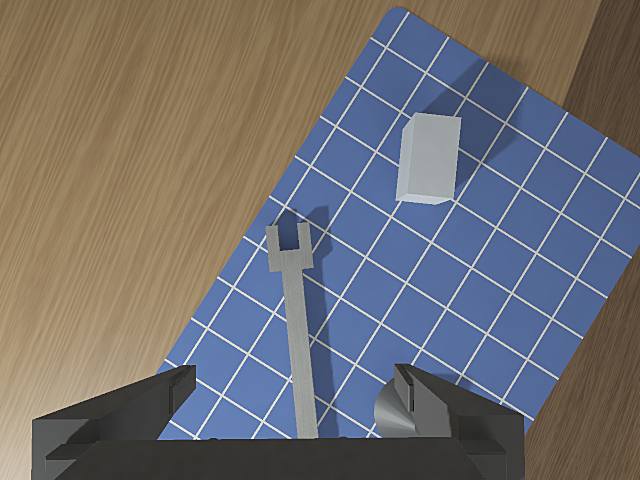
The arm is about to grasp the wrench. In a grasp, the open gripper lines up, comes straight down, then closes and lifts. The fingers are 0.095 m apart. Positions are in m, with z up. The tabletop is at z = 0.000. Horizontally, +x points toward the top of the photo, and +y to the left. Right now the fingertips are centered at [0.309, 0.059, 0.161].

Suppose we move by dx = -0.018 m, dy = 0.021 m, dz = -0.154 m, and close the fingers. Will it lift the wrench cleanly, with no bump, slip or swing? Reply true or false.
true

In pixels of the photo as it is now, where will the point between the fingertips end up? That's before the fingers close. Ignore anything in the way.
[284, 327]

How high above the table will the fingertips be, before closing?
0.006 m

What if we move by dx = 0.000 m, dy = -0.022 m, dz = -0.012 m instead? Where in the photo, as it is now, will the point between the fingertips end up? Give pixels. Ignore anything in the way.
[338, 365]

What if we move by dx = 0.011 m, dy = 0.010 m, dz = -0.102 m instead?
[291, 308]

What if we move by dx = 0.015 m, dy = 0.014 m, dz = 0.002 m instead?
[266, 345]

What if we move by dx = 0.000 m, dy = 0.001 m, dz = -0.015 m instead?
[295, 363]

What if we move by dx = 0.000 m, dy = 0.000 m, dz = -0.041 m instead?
[300, 347]

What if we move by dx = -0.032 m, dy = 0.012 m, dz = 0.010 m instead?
[267, 458]

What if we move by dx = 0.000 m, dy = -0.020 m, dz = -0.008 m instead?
[336, 368]

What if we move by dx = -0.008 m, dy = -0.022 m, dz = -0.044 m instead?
[335, 358]
